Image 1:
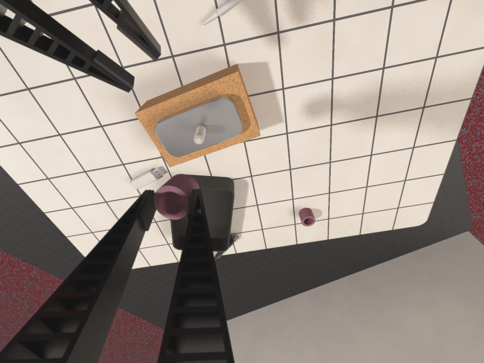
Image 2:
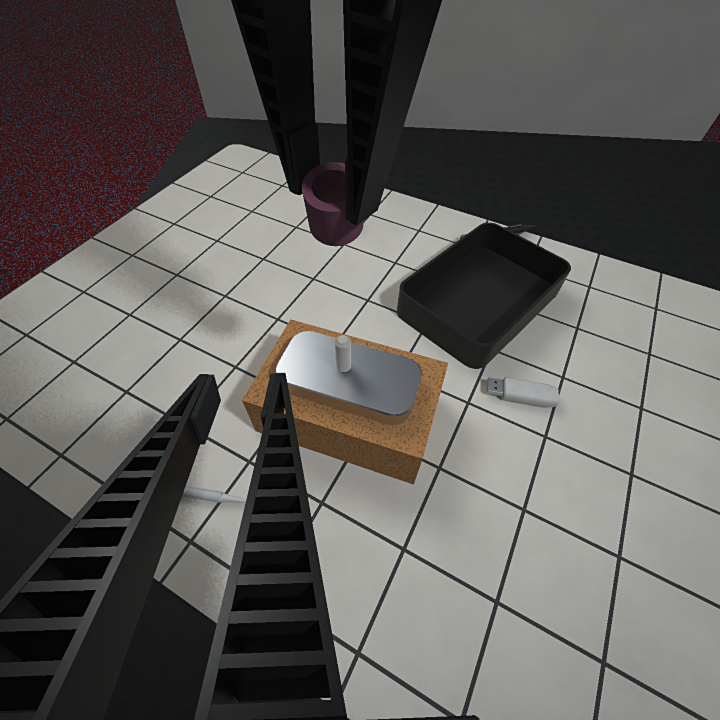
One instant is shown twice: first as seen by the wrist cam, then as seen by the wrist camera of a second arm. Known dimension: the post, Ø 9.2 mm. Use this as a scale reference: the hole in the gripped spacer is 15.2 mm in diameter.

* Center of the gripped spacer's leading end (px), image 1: [183, 189]
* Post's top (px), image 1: [198, 140]
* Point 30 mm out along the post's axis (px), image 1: [194, 156]
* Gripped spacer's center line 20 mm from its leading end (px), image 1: [171, 202]
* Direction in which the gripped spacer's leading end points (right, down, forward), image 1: [0.13, -0.37, 0.92]
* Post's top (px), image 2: [342, 339]
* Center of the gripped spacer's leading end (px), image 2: [336, 223]
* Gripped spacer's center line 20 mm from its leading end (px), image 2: [332, 187]
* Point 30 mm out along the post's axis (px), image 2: [341, 302]
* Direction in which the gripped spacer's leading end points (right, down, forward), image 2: [0.01, 0.33, 0.94]
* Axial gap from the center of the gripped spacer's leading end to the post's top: 7.77 cm
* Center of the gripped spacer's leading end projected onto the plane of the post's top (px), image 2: [341, 341]
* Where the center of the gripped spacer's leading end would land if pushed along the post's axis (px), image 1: [197, 139]
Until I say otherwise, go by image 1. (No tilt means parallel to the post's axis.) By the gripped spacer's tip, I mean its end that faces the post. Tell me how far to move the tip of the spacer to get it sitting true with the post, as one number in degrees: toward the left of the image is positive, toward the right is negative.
13.5°
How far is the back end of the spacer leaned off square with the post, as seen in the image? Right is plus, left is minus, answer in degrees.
-13.5°
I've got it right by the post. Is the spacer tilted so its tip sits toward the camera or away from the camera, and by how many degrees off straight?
Tip away from the camera, 9.7°
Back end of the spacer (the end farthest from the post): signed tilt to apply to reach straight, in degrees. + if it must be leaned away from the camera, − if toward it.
9.7°
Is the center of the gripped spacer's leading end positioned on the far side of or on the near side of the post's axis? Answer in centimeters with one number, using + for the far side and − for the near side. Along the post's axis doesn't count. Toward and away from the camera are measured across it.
-0.14
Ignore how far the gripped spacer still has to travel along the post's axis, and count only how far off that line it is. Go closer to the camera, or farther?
Farther.
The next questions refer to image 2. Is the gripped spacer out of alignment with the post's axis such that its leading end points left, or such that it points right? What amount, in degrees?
Right, 2.1°
